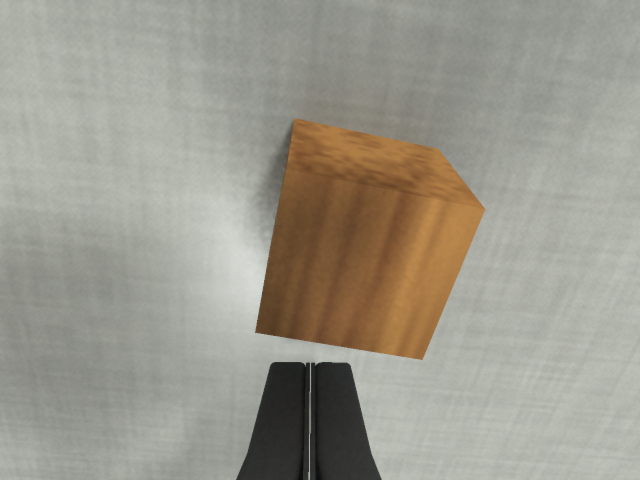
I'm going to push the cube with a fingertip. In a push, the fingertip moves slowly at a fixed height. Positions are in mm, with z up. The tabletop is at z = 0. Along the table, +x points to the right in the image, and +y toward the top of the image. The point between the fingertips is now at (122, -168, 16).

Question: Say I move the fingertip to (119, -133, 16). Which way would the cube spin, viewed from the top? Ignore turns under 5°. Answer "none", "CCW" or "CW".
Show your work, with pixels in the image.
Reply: The push goes from (310, 393) to (290, 236).
In the image, it goes mostly up.
The center of mass is at (355, 232). Projected to the push's height, it's at (356, 239).
The push's line passes left of the center of mass.
Pushing up, left of the center of mass, turns it clockwise.
Answer: CW

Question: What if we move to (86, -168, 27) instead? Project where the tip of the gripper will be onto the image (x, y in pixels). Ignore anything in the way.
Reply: (108, 442)

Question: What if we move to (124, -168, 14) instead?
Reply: (320, 384)
